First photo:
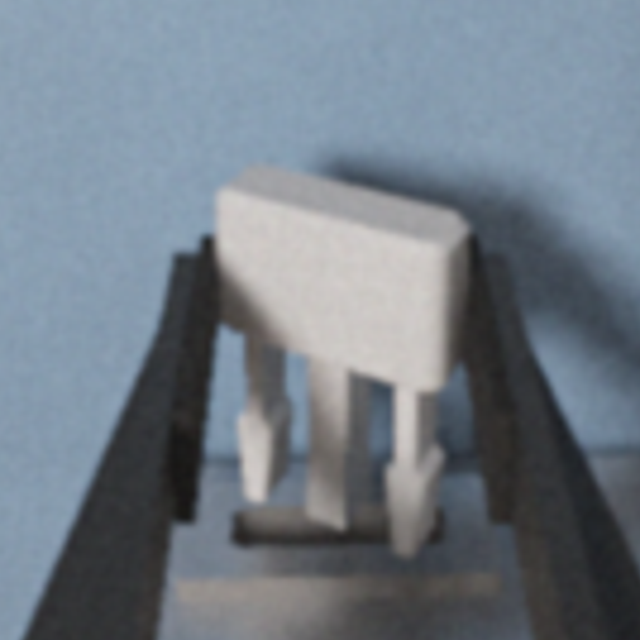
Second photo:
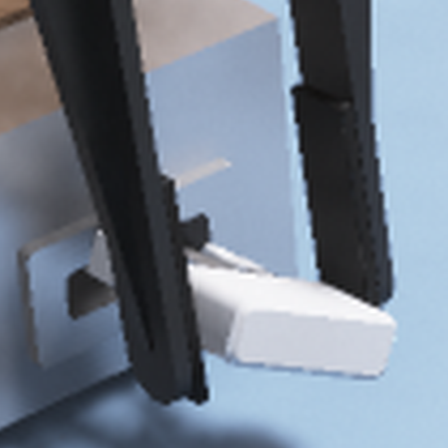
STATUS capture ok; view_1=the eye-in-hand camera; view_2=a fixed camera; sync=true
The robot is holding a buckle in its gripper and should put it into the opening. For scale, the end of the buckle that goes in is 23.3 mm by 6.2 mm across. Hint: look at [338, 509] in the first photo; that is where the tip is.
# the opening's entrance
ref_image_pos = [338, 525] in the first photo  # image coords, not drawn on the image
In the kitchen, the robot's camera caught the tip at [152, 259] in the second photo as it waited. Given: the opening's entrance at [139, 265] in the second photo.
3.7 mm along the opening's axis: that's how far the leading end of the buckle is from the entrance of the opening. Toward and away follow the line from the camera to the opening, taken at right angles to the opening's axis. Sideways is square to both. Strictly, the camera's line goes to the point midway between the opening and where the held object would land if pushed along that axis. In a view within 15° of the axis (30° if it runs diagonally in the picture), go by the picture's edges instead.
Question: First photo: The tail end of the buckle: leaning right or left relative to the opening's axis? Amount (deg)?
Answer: 2° right
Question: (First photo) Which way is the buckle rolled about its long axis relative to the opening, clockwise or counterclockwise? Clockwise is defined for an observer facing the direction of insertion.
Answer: Clockwise
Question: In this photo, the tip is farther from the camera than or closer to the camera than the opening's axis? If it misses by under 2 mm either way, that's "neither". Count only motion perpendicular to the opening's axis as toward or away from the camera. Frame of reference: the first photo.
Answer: Closer
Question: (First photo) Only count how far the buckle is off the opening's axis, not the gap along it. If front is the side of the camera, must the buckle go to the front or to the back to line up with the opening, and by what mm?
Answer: To the back, 3 mm.
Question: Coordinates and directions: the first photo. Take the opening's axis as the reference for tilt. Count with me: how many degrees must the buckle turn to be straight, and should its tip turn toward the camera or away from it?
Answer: 7 degrees, toward the camera.
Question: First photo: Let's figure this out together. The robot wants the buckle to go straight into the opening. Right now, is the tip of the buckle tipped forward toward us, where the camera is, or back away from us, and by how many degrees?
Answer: Back away from us, 7 degrees.
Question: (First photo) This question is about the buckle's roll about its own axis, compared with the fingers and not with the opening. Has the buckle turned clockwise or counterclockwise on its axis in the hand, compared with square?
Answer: Clockwise
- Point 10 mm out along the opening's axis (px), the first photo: [336, 445]
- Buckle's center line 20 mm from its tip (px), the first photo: [339, 355]
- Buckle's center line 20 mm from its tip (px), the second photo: [235, 301]
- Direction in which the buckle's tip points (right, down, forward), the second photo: [-0.62, -0.24, 0.75]
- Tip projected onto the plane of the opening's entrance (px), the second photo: [137, 249]
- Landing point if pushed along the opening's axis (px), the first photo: [339, 539]
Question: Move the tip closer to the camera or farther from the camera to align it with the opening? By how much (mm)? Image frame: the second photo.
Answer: 2 mm farther
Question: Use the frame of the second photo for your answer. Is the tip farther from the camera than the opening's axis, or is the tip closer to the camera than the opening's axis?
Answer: Closer
